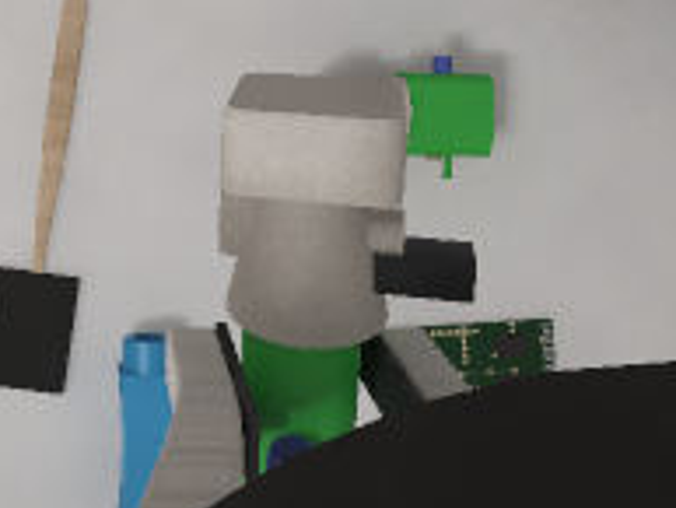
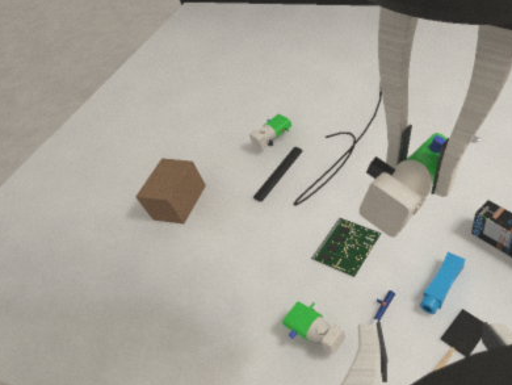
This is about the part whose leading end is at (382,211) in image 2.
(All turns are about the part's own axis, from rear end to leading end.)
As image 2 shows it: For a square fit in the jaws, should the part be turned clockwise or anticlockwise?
Anticlockwise
